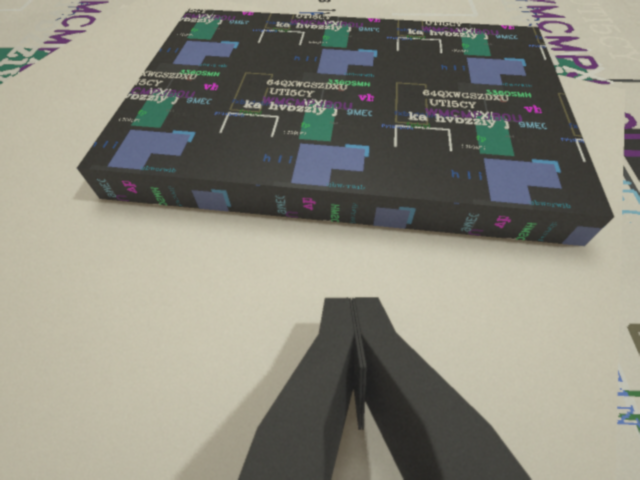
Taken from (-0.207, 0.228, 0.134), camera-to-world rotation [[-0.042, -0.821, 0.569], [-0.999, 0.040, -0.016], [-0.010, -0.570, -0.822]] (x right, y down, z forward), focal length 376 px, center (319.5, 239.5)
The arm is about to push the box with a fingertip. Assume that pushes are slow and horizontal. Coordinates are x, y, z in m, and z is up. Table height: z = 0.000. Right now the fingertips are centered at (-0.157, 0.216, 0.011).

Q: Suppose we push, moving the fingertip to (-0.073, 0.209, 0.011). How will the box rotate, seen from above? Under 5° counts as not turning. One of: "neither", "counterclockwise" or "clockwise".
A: neither
